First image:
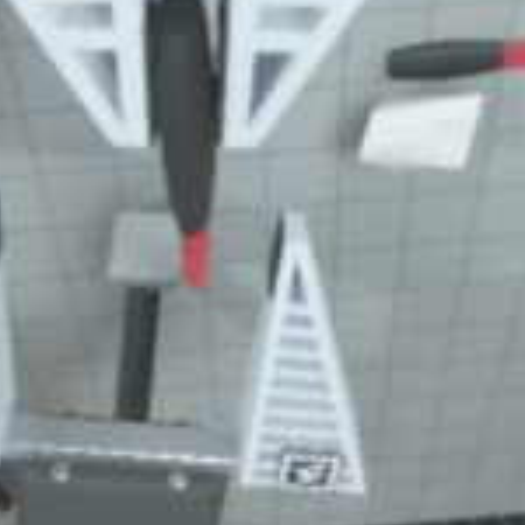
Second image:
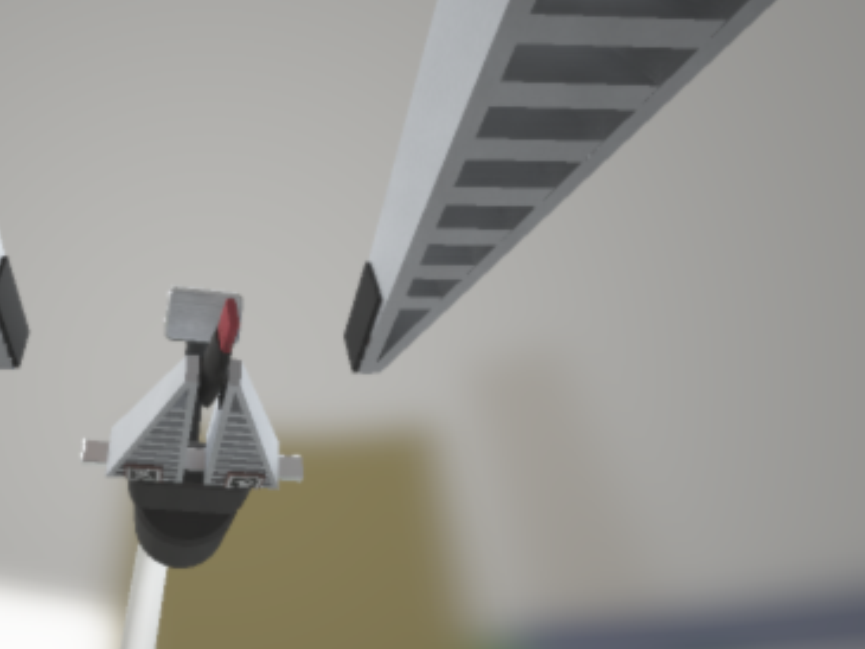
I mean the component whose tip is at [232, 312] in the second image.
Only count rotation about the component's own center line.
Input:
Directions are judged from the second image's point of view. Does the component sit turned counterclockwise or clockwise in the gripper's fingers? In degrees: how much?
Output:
10° counterclockwise

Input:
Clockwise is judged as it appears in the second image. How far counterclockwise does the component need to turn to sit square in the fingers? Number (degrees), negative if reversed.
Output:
-10

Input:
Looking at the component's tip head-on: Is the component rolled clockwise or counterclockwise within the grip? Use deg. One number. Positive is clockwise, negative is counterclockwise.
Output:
-10
